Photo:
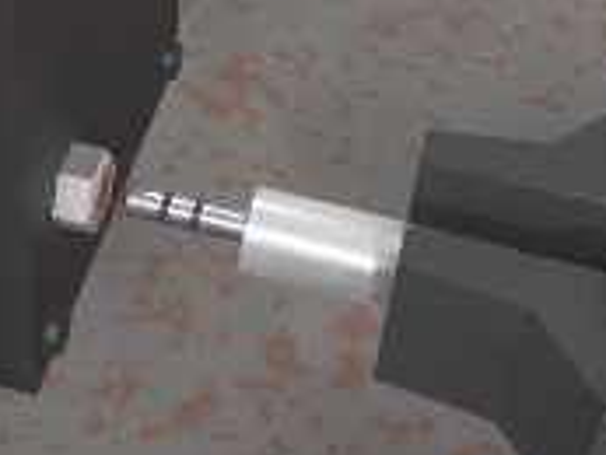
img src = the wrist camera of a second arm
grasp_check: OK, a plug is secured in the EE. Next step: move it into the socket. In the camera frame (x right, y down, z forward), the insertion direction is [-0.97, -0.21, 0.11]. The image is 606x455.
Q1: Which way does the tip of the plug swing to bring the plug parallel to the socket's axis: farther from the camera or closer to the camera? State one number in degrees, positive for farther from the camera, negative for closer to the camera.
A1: 1

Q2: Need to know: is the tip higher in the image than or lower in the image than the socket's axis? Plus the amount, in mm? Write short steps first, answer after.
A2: Tip at (125, 198), socket at (103, 192)
Gap along the axis ≈ 2.5 mm
Pushed straight in, it lands at (103, 193)
Its miss has a component of 0.8 px down in the image
Scale that way ≈ 9.16 px/mm
Offset = 0.8 / 9.16 = 0.1 mm
So: lower, 0.1 mm

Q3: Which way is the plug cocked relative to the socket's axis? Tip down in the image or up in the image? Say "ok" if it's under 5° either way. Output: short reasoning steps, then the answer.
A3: Tip at (125, 198)
20 mm back along its center line: (303, 241)
If it were straight, that would be at (303, 238)
The difference has a component of 3.8 px down in the image
At about 9.3 px/mm, that's 3.8 / 9.3 = 0.4 mm
Its rear end leans asin(0.4 / 20) = 1° that way, so its tip points up in the image
So: ok

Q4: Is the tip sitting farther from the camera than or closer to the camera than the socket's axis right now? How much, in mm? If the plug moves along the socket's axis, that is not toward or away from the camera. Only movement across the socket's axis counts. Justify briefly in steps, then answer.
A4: Tip at (125, 198), socket at (103, 192)
Gap along the axis ≈ 2.5 mm
Pushed straight in, it lands at (103, 193)
Its miss has a component of 0.2 px farther from the camera
Scale that way ≈ 1.89 px/mm
Offset = 0.2 / 1.89 = 0.1 mm
So: farther, 0.1 mm

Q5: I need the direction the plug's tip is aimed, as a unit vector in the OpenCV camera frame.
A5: [-0.97, -0.23, 0.09]

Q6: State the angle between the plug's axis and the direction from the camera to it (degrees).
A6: 80°

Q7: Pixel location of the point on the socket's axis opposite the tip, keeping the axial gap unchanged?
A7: (125, 197)
